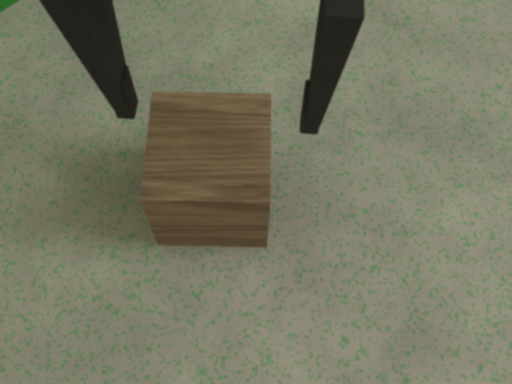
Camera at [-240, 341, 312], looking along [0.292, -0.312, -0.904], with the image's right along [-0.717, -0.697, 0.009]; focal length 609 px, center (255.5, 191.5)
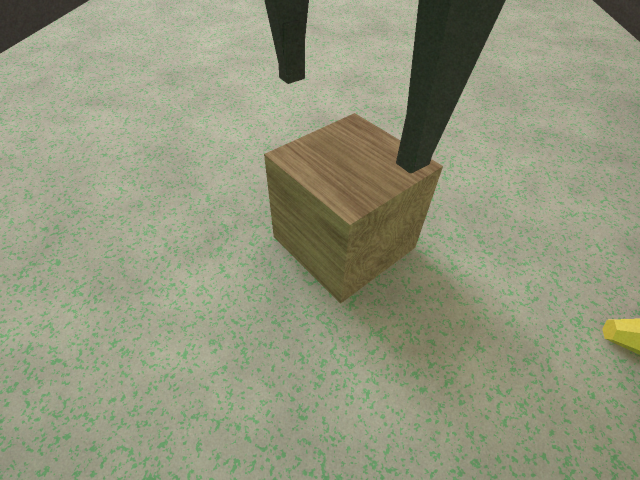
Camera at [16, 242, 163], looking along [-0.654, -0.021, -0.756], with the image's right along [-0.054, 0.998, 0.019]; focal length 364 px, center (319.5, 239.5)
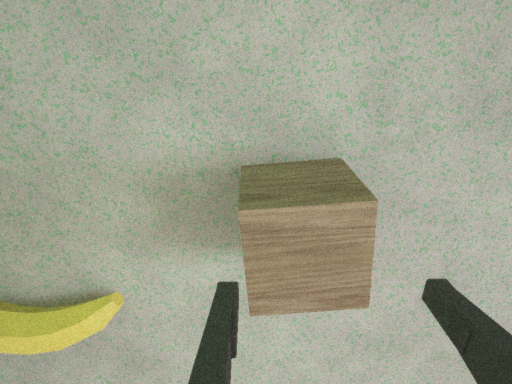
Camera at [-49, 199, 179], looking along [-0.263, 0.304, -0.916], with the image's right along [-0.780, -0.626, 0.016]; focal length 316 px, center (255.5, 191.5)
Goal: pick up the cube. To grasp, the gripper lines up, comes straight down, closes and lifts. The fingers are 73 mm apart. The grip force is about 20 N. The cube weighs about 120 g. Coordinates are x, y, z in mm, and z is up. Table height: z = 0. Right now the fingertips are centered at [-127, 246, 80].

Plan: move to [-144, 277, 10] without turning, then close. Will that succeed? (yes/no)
yes

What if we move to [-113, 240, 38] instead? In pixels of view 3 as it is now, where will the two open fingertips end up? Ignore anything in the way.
[226, 209] and [372, 207]

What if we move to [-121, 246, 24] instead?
[233, 215] and [365, 214]
